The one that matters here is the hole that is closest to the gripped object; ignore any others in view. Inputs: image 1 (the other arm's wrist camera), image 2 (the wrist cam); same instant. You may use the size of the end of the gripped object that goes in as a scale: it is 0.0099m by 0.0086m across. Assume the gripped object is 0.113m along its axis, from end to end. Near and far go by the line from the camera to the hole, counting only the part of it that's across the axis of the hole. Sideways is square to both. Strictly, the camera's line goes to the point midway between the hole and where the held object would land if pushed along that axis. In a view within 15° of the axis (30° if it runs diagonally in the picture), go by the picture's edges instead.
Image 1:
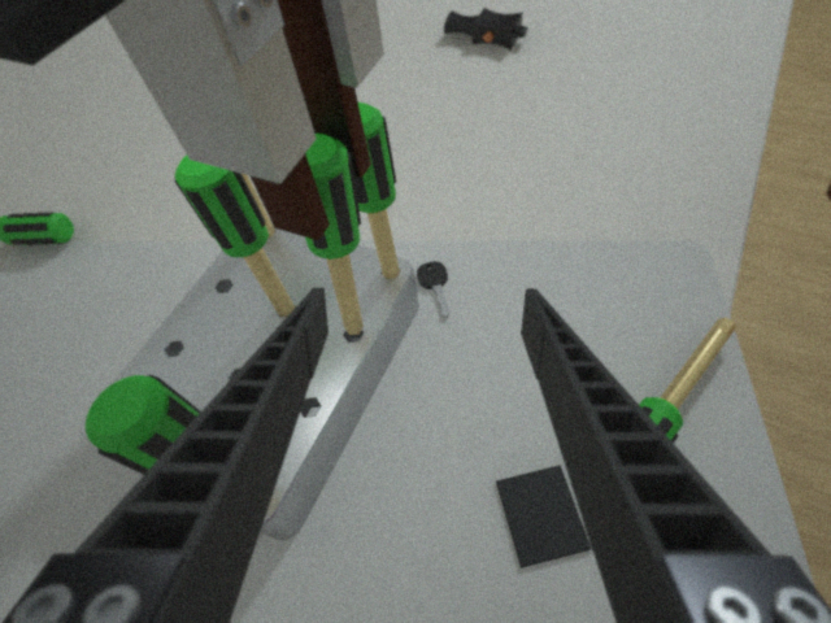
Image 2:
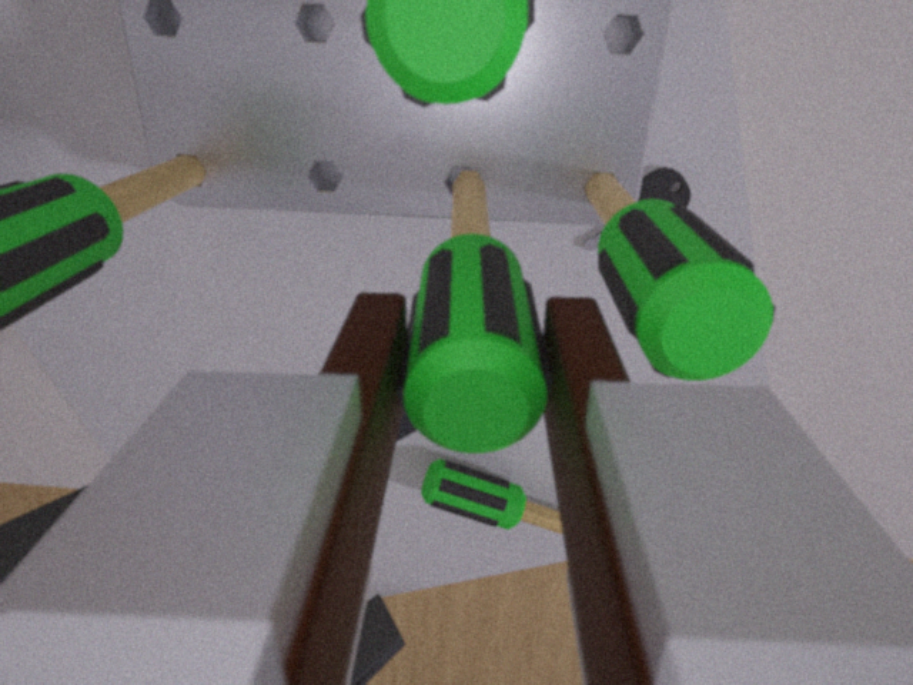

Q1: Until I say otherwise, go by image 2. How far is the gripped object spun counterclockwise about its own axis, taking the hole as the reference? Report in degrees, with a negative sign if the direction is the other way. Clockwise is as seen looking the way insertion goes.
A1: 1
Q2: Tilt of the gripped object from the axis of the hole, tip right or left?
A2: Left
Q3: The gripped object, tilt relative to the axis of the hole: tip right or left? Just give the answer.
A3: Left
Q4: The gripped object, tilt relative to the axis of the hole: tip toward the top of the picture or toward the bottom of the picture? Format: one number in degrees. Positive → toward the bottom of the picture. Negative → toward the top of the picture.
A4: -4
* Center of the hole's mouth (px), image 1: (353, 333)
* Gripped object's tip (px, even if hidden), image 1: (354, 327)
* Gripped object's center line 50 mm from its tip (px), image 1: (340, 268)
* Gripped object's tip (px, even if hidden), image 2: (469, 184)
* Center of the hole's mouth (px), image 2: (462, 182)
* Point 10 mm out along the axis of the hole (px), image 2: (461, 190)
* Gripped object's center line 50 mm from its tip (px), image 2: (470, 246)
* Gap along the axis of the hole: 3 mm
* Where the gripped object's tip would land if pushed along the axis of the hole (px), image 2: (469, 182)
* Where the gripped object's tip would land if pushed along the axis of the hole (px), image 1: (355, 330)
